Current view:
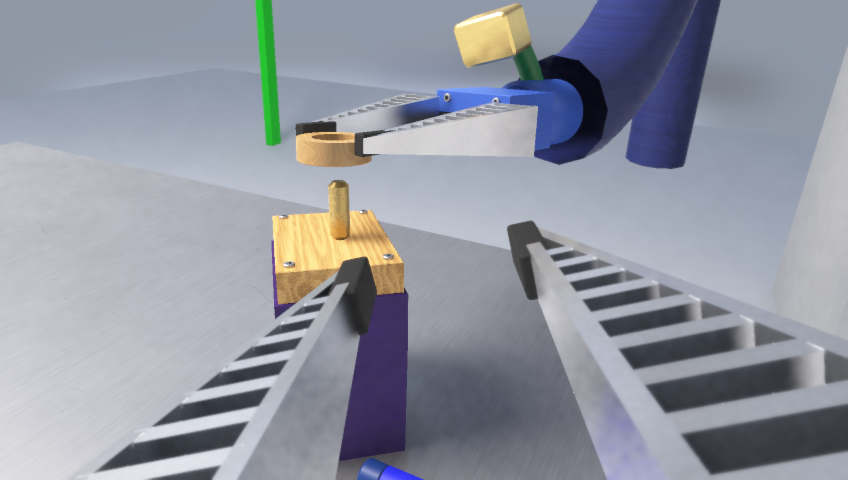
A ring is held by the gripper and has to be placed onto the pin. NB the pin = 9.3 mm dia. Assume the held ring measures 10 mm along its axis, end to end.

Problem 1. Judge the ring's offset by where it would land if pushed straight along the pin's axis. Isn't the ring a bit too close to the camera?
No
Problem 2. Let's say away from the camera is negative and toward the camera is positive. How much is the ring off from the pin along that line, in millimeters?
-5.0 mm
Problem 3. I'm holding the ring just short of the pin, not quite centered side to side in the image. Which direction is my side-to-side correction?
Rightward.
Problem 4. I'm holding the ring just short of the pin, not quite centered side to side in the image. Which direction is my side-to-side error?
Leftward.
